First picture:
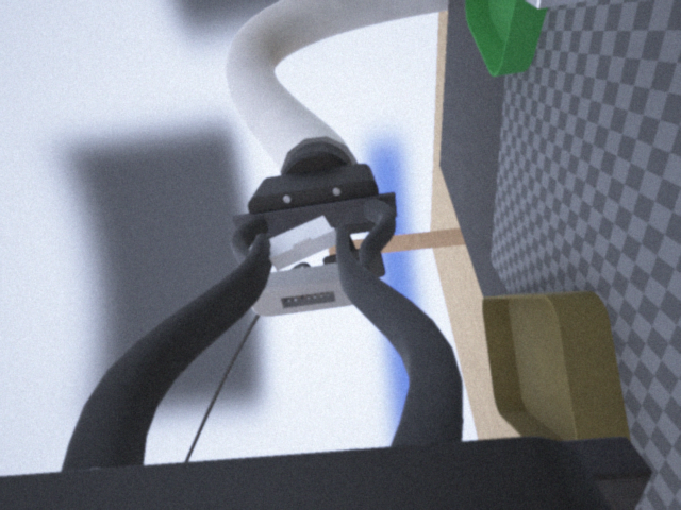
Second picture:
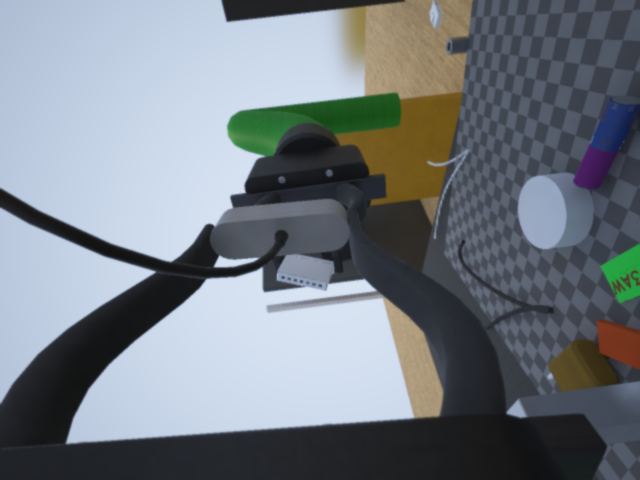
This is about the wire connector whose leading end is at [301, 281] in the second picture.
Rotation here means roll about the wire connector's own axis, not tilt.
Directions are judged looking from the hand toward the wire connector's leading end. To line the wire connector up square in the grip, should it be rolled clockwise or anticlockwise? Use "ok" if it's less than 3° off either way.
Clockwise
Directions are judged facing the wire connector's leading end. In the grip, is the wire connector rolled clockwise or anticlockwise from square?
Clockwise
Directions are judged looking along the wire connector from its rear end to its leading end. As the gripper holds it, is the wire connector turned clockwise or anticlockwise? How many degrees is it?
Anticlockwise, 13.1°
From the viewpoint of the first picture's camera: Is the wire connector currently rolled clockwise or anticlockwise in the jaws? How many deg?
Anticlockwise, 13.1°
